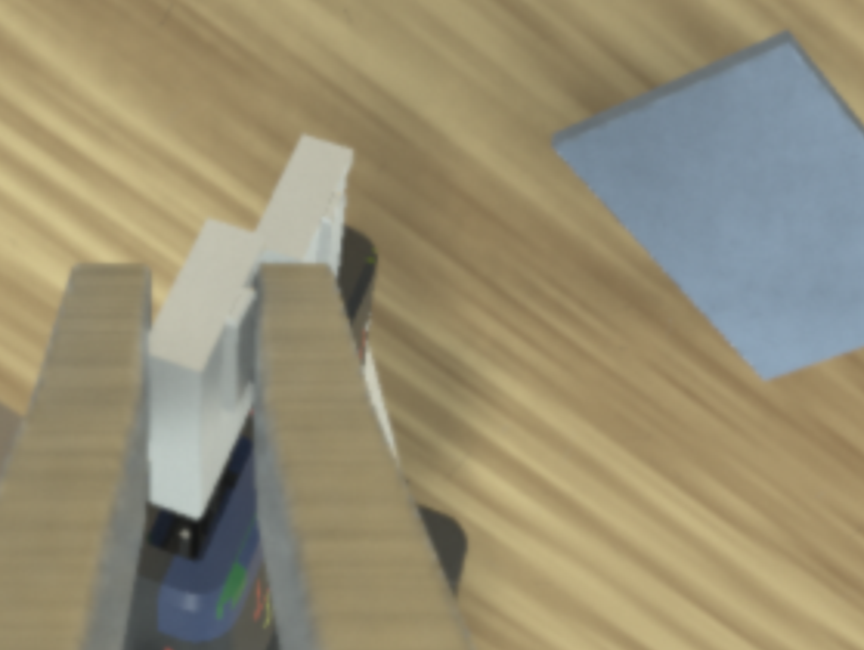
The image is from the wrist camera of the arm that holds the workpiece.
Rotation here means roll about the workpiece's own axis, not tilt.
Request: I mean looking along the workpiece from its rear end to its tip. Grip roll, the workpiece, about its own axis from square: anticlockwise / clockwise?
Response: clockwise

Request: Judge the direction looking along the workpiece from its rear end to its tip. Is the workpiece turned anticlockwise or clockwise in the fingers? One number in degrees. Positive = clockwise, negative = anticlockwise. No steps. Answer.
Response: +21.9
